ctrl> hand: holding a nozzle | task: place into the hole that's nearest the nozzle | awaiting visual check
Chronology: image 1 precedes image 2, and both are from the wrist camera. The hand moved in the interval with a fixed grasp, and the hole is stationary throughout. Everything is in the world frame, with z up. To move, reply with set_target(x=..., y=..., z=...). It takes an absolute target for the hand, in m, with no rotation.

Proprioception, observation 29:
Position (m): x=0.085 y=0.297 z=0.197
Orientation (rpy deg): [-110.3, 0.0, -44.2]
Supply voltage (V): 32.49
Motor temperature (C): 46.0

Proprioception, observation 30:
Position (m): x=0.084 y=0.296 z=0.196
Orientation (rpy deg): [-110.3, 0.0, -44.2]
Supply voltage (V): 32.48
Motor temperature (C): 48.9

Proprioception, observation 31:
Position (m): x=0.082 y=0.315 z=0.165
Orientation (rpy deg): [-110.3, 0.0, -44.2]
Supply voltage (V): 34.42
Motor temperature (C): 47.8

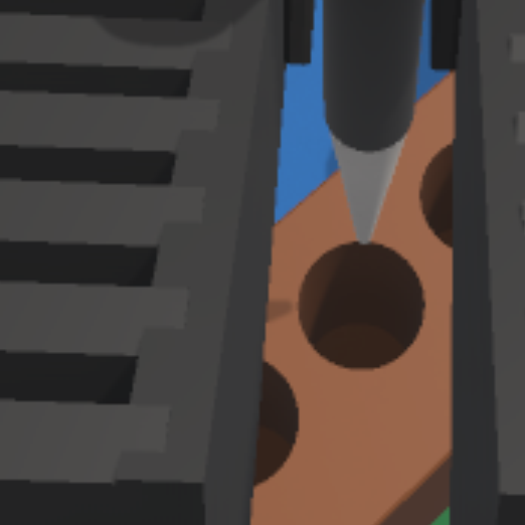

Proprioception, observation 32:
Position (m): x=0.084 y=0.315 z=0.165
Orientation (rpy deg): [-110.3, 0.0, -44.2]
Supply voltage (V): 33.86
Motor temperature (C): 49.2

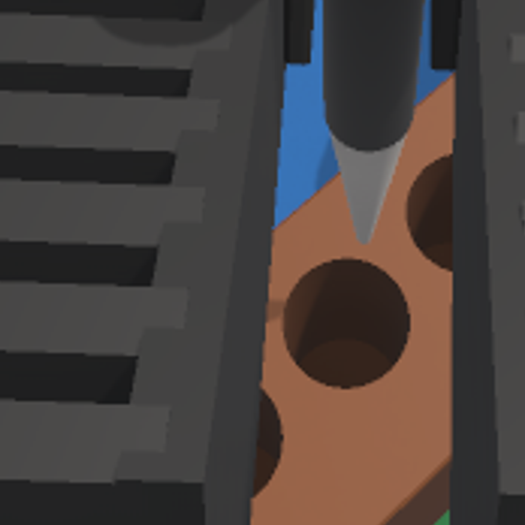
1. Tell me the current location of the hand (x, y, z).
x=0.084 y=0.315 z=0.165

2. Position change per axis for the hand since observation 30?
x=0.000 y=0.019 z=-0.031
